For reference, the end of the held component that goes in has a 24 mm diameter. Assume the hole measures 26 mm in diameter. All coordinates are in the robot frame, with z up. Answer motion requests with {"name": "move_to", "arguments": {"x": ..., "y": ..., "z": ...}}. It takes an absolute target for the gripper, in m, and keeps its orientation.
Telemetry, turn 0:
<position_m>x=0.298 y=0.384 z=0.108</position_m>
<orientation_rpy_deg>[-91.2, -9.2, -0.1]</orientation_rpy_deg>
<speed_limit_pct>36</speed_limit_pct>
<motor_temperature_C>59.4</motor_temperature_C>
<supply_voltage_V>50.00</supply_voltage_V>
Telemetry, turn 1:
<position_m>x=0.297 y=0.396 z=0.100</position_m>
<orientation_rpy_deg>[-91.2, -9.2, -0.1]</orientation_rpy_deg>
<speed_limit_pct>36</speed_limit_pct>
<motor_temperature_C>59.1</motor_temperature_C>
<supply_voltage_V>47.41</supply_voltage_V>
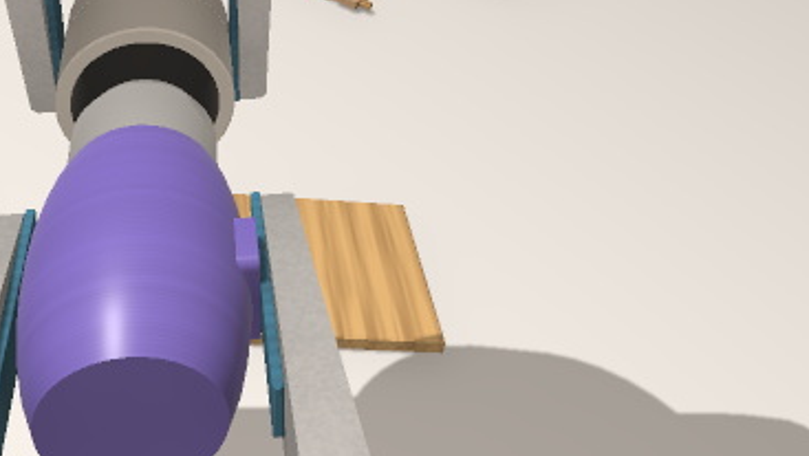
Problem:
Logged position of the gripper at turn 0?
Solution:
x=0.298 y=0.384 z=0.108
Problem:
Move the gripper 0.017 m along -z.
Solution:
{"name": "move_to", "arguments": {"x": 0.297, "y": 0.396, "z": 0.083}}
